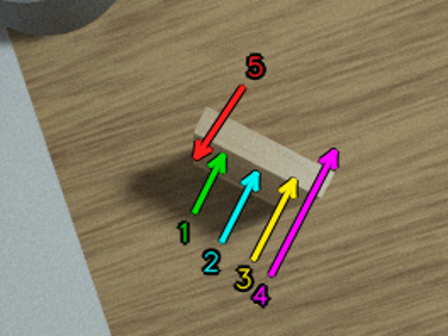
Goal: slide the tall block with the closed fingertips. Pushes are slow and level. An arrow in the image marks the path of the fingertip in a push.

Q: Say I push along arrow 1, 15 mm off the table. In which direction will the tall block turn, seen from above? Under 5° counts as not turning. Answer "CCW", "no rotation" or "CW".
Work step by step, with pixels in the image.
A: The push goes from (194, 211) to (222, 156).
In the image, it goes mostly up.
The center of mass is at (252, 167). Projected to the push's height, it's at (246, 175).
The push's line passes left of the center of mass.
Pushing up, left of the center of mass, turns it clockwise.
Answer: CW
